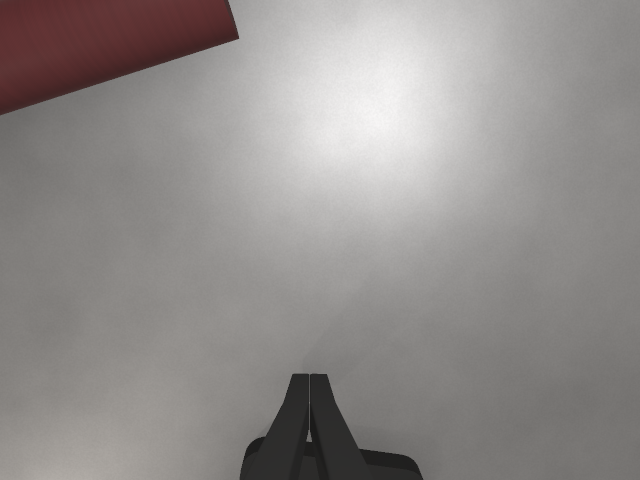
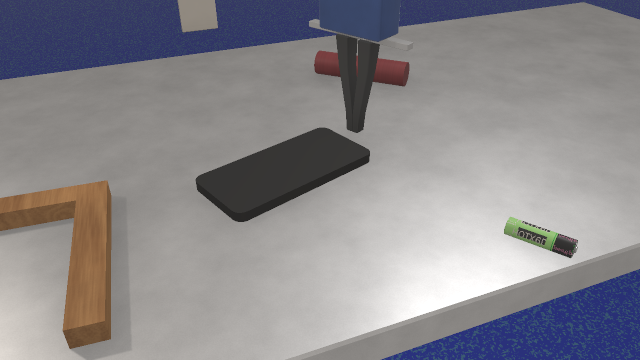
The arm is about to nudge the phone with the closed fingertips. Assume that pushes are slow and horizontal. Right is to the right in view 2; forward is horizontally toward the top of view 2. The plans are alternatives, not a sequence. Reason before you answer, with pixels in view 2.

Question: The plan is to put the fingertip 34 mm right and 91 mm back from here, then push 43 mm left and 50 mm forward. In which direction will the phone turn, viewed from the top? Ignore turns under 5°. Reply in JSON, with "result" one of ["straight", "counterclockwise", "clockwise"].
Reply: Center of mass: [286, 168]
Path: [398, 175] to [348, 149]
Looking along the push, its line passes 69 mm right of the center of mass.
Pushing on the right turns it counterclockwise.
Answer: {"result": "counterclockwise"}

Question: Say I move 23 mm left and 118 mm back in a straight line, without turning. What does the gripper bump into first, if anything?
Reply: Path of the gripper's tip: [355, 129] to [336, 192]
Height above the table: 4 mm to 4 mm
After 25 mm, a finger hits the phone at [343, 136].
Answer: The phone

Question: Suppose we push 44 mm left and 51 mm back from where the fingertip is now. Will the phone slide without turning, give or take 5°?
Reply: Center of mass: [286, 168]
Path: [355, 129] to [312, 154]
The line of the push goes through the center of mass.
That leaves almost no lever to turn it.
Answer: Yes.

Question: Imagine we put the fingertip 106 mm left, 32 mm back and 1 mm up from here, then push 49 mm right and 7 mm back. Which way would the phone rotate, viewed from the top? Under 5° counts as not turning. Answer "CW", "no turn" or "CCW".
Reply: Center of mass: [286, 168]
Path: [250, 144] to [299, 147]
Looking along the push, its line passes 41 mm left of the center of mass.
Pushing on the left turns it clockwise.
Answer: CW

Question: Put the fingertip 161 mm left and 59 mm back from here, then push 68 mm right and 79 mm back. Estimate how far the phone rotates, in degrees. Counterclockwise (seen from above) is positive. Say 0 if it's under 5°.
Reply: Center of mass: [286, 168]
Path: [189, 158] to [251, 206]
Looking along the push, its line passes 58 mm right of the center of mass.
Pushing on the right turns it counterclockwise.
Answer: 38

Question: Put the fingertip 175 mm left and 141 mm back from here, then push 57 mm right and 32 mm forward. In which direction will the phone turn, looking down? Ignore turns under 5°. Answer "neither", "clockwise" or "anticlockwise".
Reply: Center of mass: [286, 168]
Path: [151, 209] to [225, 187]
Looking along the push, its line passes 1 mm right of the center of mass.
That leaves almost no lever to turn it.
Answer: neither
